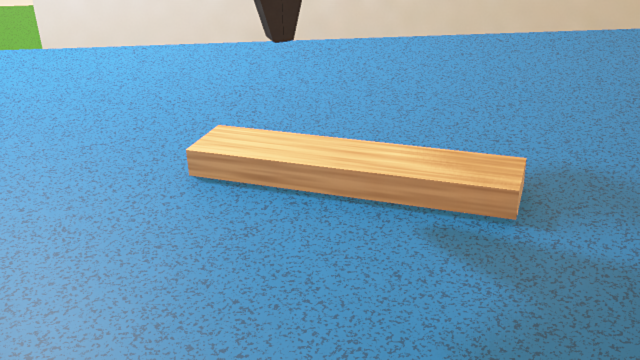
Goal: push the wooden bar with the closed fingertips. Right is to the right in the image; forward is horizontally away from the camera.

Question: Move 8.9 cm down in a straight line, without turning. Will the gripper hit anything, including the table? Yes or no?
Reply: Yes
